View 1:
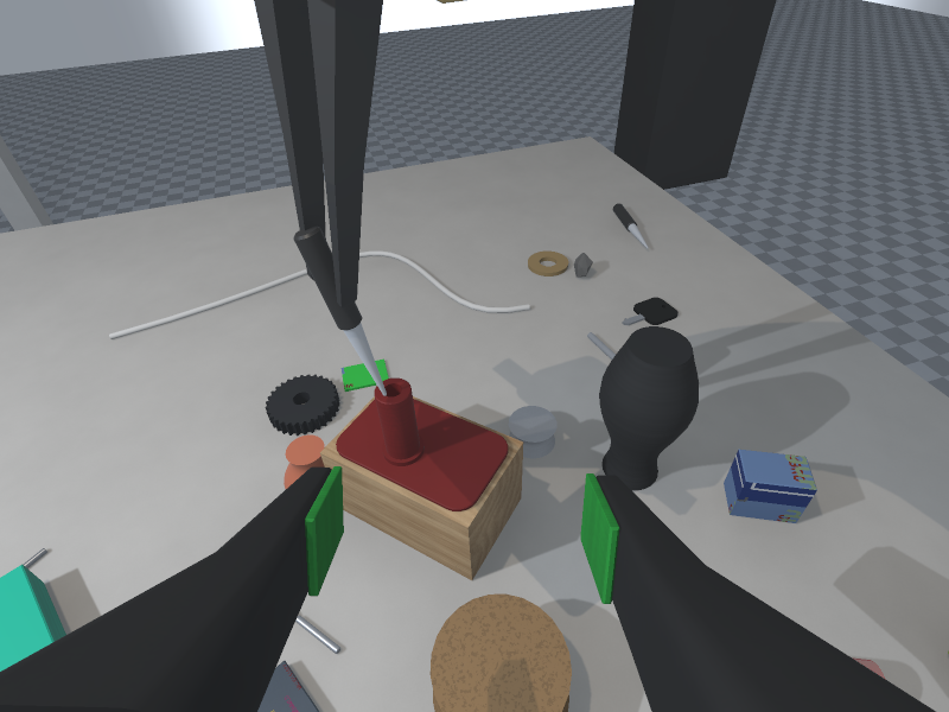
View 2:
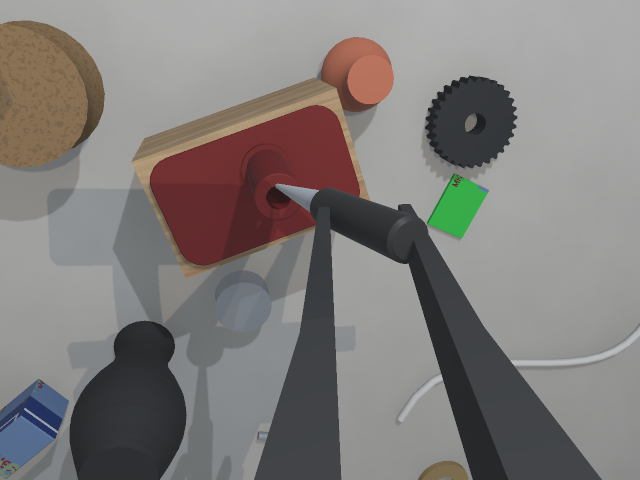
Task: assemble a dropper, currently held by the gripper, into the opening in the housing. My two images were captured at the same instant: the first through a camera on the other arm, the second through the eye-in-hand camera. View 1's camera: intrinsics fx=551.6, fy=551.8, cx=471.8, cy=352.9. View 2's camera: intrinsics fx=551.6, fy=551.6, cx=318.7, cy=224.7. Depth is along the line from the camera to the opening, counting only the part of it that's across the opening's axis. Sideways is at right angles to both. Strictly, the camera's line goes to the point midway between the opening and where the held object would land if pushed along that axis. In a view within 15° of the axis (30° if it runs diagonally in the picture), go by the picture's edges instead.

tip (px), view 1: (385, 394)
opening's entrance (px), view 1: (392, 390)
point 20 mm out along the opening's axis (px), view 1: (386, 357)
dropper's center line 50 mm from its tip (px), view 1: (340, 302)
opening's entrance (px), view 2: (278, 197)
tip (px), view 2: (277, 185)
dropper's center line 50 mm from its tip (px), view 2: (343, 213)
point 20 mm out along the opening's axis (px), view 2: (286, 215)
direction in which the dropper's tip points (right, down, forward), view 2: [-0.42, -0.21, 0.88]
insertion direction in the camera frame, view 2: [-0.19, -0.34, 0.92]
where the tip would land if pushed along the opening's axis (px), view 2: (277, 185)
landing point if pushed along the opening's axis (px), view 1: (385, 395)
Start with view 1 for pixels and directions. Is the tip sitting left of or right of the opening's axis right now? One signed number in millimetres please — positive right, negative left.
-3.7
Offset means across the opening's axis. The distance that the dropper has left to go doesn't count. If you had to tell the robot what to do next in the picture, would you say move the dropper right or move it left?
I'd say move it right.
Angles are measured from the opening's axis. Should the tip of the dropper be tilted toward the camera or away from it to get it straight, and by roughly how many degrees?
Away from the camera, 10°
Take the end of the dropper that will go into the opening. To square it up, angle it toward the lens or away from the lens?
Away from the lens
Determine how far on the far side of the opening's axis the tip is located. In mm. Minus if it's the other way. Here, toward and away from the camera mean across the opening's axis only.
-2.3
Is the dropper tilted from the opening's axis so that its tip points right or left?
right
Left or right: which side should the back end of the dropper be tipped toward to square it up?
Right
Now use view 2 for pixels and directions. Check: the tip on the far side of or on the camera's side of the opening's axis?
camera's side
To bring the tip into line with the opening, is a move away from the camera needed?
yes
